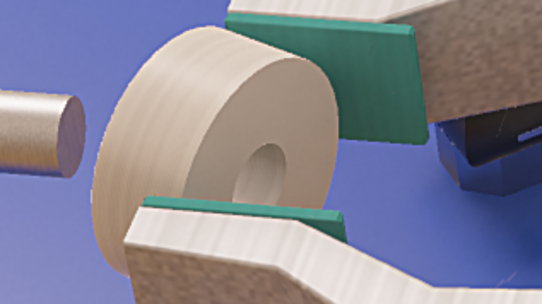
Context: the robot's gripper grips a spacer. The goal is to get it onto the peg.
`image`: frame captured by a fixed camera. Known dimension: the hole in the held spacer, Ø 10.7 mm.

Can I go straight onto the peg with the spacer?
No. Tilt the spacer's rear end 14° toward the top of the picture and 15° away from the viewer, pivoting on its leading end. Move the spacer 1 mm toward the top of the picture and 1 mm away from the viewer. Then push it straight on.
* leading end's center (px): x=174, y=152
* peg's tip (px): x=71, y=137
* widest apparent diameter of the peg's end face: 83 px
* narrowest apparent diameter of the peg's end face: 28 px
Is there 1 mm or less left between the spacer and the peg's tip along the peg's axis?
no
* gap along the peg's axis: 14 mm
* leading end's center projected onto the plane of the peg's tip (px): x=67, y=144
